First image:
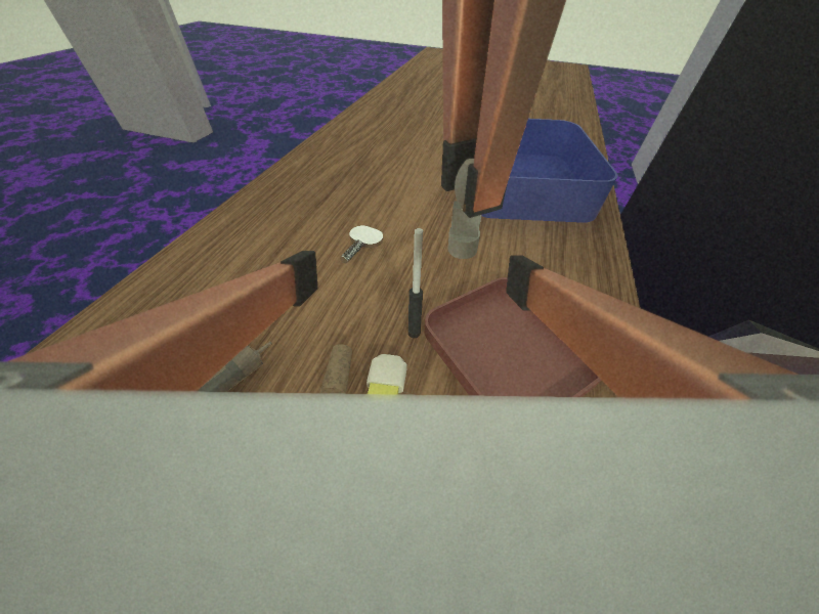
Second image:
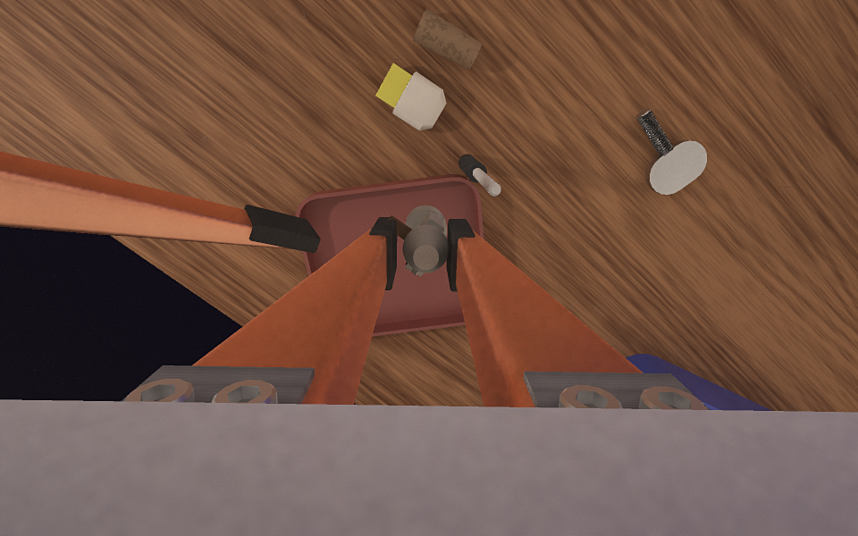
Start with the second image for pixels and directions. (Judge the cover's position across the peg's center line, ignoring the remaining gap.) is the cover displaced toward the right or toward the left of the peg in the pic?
toward the left
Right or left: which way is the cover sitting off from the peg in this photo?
left
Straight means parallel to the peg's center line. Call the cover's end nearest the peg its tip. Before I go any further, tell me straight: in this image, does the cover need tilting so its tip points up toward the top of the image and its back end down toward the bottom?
Yes
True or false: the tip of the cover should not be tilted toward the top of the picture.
False
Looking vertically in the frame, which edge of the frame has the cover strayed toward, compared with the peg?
The bottom edge
